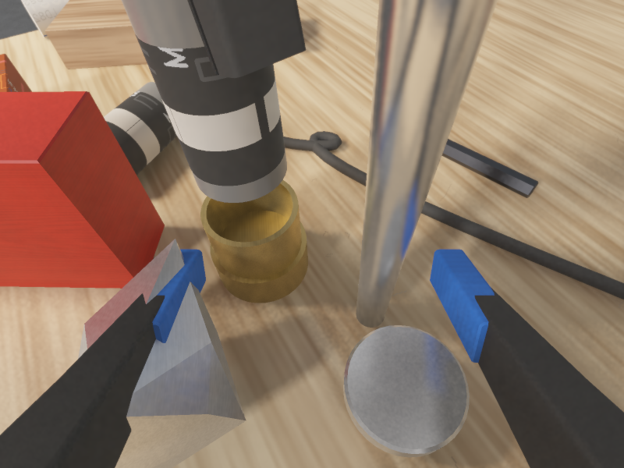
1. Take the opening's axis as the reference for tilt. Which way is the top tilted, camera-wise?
Away from the camera.

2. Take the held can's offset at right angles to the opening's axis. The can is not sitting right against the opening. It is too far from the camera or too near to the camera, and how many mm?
Too far from the camera, by 1.6 mm.

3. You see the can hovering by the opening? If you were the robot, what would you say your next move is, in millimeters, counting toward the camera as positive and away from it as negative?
+1.6 mm
